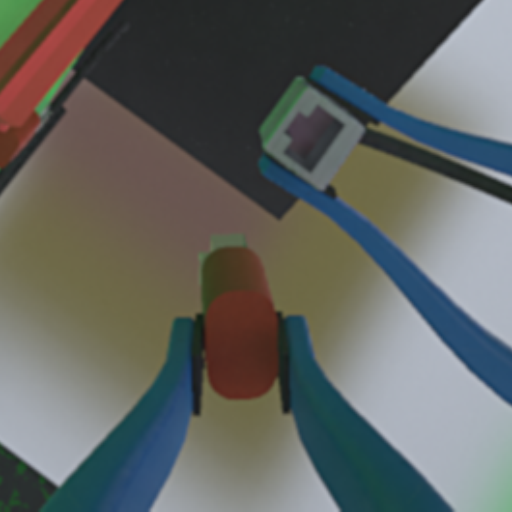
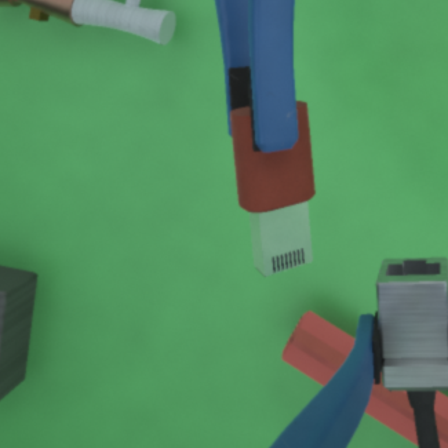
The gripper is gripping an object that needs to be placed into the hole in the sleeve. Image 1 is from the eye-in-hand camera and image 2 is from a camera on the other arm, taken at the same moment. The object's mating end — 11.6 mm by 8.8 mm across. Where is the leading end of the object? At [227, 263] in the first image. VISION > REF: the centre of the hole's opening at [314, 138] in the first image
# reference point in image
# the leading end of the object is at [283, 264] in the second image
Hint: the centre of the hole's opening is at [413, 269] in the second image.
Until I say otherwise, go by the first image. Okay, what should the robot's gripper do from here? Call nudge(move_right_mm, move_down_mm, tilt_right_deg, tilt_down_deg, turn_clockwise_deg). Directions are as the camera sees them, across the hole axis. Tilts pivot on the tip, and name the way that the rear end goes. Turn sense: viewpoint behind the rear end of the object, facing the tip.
nudge(17.3, -23.9, -4, -3, 37)
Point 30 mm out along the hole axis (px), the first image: [330, 167]
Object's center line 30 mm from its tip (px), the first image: [238, 328]
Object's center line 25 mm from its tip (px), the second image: [273, 157]
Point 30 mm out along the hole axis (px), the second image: [404, 134]
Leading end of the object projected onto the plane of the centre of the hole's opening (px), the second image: [284, 272]
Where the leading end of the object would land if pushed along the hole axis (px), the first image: [227, 261]
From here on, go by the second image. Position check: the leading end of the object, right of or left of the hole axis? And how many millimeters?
Left, 29.0 mm
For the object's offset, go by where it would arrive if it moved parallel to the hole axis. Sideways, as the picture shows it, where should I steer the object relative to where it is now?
Further right
